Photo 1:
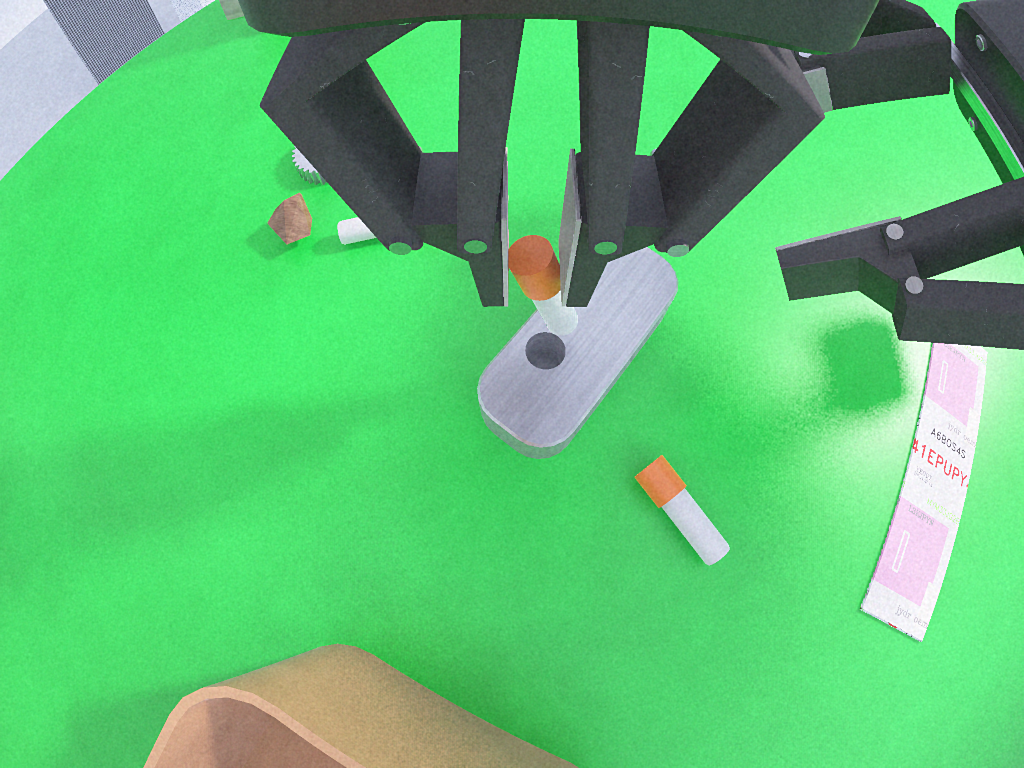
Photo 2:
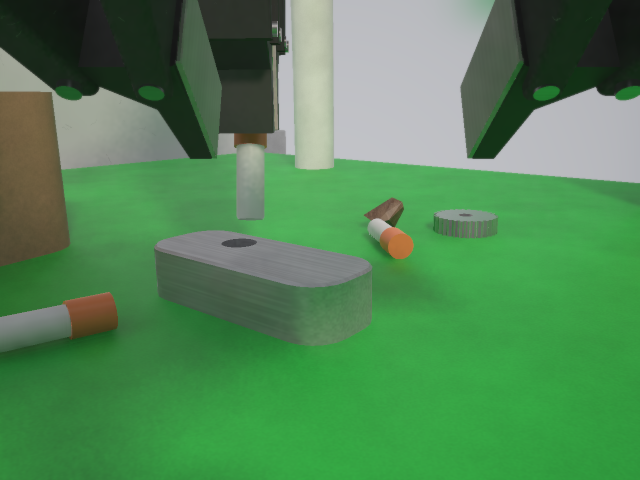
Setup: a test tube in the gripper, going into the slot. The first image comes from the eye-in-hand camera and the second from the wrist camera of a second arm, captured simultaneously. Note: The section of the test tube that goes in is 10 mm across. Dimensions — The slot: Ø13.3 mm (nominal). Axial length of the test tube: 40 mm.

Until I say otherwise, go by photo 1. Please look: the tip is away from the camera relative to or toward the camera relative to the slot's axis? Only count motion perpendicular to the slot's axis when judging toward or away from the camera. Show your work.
Photo 1: tip at (563, 322), slot at (545, 350)
Photo 2: tip at (250, 219), slot at (239, 242)
Let g be the gap along the axis, d the offset away from photo 1's camera, and s the offset to the right in photo 1
s ≈ 4.0 mm
In photo 1 it looks 9.5 mm out along the axis: 0.4 g + 0.92 d - 0.03 s = 9.5
In photo 2 it looks 8.3 mm out along the axis: 0.97 g - 0.08 d - 0.23 s = 8.3
Solving: g = 10.0 mm, d = 6.1 mm
Final answer: Away
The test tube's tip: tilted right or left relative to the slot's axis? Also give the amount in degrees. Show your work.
Tip at (563, 322)
30 mm back along its center line: (539, 274)
If it were straight, that would be at (572, 272)
The difference has a component of 32.6 px left
At about 3.81 px/mm, that's 32.6 / 3.81 = 8.6 mm
Its tail end leans asin(8.6 / 30) = 17° that way, so its tip points right
Final answer: Right, 17°
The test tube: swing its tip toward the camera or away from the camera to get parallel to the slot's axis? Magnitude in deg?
Toward, 3°
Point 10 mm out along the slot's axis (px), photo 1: (547, 337)
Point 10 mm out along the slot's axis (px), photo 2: (238, 216)
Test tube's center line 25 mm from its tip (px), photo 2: (250, 150)
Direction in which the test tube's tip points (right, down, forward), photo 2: [0.01, 1.00, -0.05]
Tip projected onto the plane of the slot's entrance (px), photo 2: (251, 246)
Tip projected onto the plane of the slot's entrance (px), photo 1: (560, 335)
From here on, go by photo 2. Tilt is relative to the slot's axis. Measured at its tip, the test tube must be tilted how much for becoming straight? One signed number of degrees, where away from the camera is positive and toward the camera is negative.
+17°
